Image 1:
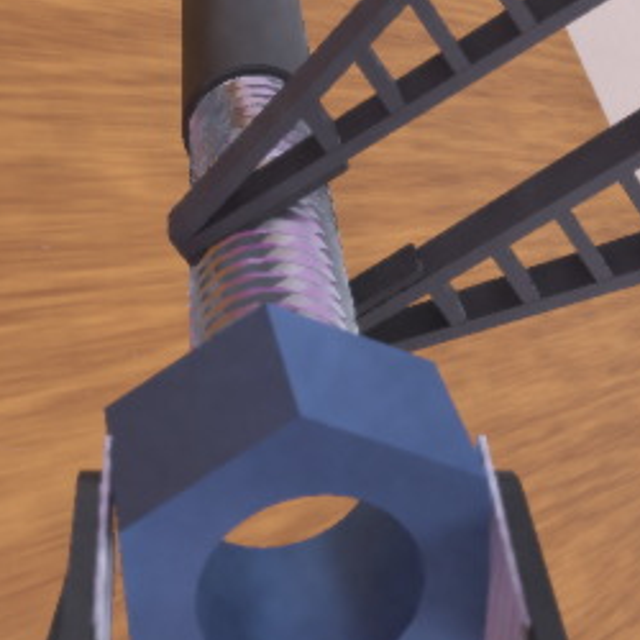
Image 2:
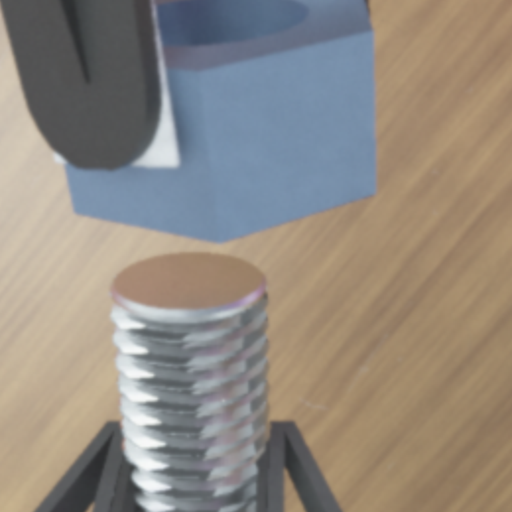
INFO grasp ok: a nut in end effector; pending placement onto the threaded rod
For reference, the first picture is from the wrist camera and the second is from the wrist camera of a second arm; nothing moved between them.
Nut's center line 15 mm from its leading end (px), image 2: [214, 37]
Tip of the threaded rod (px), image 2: [188, 279]
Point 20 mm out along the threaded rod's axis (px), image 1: [294, 552]
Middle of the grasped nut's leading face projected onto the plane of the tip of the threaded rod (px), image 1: [267, 374]
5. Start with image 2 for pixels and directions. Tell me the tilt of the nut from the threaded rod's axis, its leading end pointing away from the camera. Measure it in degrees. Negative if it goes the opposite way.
+5
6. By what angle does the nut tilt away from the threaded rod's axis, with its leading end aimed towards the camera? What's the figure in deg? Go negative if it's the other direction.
-5
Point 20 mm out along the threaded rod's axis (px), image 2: [180, 115]
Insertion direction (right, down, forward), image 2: [0.00, 0.89, 0.46]
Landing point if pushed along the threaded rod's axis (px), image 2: [231, 284]
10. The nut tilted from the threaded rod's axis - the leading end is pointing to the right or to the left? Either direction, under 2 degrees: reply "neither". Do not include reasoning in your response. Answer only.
Right
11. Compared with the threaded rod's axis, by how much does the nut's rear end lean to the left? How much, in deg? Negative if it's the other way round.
+4
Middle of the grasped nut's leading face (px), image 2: [228, 171]
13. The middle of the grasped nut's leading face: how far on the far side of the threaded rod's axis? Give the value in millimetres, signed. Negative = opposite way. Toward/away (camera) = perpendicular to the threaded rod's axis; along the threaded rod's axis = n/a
-2.2
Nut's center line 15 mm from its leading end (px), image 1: [306, 575]
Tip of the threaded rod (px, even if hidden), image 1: [281, 417]
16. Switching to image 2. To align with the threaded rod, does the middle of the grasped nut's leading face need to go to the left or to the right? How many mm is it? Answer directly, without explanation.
Left, 5.2 mm
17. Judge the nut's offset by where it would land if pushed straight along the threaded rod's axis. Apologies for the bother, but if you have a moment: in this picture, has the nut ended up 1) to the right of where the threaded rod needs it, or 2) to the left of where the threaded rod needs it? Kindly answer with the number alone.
1
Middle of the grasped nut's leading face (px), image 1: [275, 462]
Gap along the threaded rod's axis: 14.0 mm
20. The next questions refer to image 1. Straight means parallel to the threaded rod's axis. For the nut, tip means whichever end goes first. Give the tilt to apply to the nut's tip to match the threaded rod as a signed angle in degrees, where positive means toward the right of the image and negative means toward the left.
+7°
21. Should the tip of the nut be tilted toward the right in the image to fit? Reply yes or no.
yes
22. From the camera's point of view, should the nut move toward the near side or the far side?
Toward the far side.
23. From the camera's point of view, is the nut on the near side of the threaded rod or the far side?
The near side.
